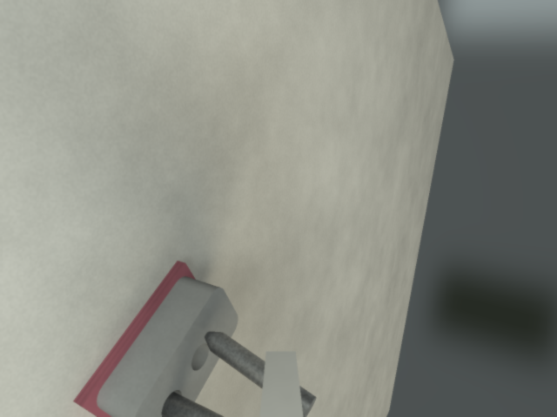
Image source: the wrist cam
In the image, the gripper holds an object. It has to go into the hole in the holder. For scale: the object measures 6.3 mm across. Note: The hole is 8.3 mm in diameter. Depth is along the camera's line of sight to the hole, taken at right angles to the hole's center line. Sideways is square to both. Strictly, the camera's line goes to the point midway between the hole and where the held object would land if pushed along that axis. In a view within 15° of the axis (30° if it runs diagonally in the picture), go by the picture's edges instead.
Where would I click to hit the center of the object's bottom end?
x=207, y=334
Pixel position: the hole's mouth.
x=200, y=357
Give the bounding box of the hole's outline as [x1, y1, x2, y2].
[191, 343, 208, 370]
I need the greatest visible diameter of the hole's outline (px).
29
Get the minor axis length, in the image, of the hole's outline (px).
14
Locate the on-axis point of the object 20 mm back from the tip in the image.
x=261, y=373
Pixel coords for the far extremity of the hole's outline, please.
x=206, y=359
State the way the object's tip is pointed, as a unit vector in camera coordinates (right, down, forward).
[-0.82, -0.41, 0.39]
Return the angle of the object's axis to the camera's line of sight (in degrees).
68
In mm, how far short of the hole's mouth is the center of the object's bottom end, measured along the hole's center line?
2.0 mm
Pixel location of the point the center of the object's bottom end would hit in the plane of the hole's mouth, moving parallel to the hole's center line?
x=201, y=332
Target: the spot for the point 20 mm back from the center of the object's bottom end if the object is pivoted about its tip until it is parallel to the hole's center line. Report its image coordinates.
x=265, y=357
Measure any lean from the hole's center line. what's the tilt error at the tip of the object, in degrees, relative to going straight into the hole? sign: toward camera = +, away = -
+8°
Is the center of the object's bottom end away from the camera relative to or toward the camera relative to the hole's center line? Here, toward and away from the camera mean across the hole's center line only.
Toward
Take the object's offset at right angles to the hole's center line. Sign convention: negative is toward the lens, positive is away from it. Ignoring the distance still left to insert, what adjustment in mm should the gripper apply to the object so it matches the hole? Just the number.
4.9
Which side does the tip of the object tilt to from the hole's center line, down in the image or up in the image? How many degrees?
12 degrees up
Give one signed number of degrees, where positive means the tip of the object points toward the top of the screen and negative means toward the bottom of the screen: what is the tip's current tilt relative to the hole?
12
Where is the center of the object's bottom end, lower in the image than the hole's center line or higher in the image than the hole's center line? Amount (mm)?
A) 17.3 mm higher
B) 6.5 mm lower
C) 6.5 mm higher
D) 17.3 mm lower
C
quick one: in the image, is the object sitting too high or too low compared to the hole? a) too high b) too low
a
